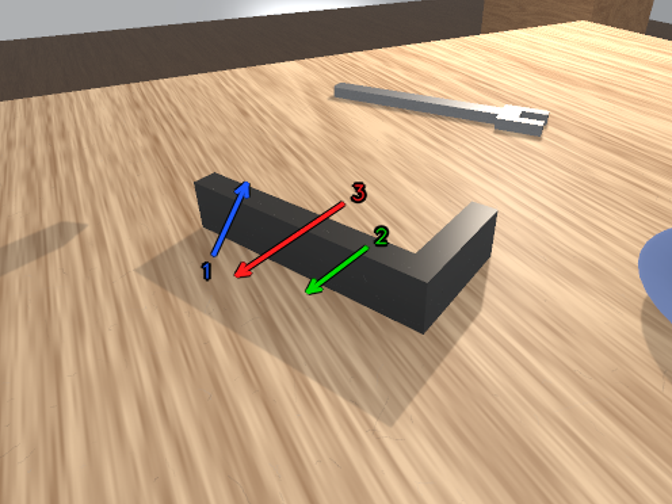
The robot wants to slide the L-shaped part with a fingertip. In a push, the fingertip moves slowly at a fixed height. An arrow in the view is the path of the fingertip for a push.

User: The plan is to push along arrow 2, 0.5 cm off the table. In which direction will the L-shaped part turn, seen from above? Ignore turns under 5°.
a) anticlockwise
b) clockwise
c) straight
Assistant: c
